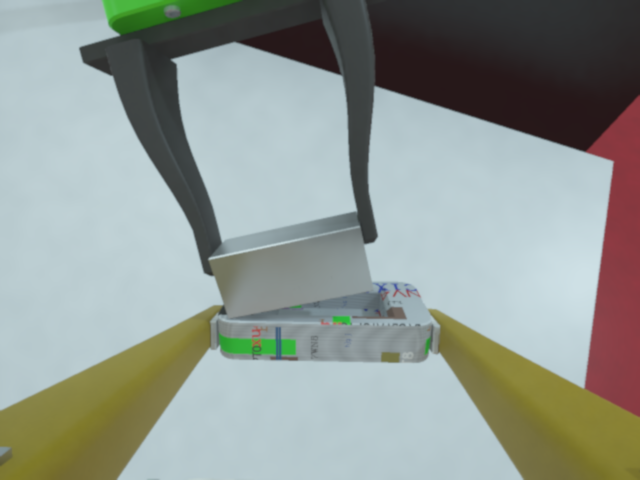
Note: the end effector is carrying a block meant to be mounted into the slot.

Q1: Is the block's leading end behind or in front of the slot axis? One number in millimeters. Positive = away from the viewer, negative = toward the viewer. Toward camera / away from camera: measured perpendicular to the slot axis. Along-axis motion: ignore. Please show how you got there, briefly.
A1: Leading end at (302, 292), slot at (315, 299)
Gap along the axis ≈ 6.8 mm
Pushed straight in, it lands at (302, 308)
Its miss has a component of 9.3 px toward the viewer
Scale that way ≈ 1.11 px/mm
Offset = 9.3 / 1.11 = 8.4 mm
Final answer: -8.4

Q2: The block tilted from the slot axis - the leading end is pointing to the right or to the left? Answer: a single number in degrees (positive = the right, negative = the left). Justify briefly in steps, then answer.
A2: Leading end at (302, 292)
20 mm back along its center line: (289, 244)
If it were straight, that would be at (302, 242)
The difference has a component of 13.0 px to the left
At about 2.71 px/mm, that's 13.0 / 2.71 = 4.8 mm
Its rear end leans asin(4.8 / 20) = 14° that way, so its leading end points to the right
Final answer: 14

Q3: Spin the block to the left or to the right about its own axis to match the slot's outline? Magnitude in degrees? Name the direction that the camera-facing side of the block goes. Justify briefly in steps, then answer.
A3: Across its leading end, its midline runs from (236, 305) to (371, 278)
Matched to the slot, that would run from (235, 306) to (371, 278)
So it's rolled about 1° to the left
Final answer: right, 1°

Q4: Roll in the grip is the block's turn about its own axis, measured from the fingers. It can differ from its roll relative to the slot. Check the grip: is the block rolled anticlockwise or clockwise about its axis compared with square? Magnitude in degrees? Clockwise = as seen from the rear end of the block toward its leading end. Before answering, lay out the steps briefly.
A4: Across its leading end, its midline runs from (236, 305) to (371, 278)
Square in the fingers, that would run from (236, 305) to (371, 278)
So it's rolled about 0°
Final answer: 0°

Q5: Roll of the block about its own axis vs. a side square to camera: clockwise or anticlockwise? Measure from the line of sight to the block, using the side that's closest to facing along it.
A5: clockwise
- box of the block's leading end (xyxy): [229, 268, 373, 319]
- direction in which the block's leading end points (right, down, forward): [0.23, 0.93, 0.30]
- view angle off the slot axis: 65°
